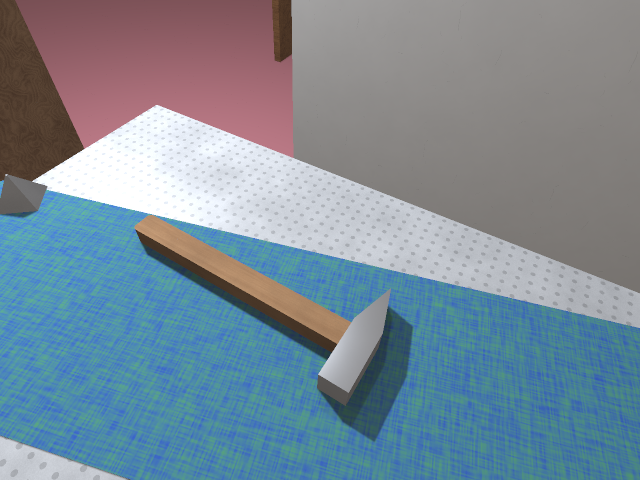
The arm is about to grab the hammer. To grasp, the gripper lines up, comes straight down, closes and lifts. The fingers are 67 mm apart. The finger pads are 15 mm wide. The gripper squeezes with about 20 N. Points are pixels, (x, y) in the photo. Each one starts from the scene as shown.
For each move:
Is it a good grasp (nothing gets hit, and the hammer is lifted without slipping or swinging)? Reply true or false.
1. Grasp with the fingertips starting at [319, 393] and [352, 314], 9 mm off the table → true
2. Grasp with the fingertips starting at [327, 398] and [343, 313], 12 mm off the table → true
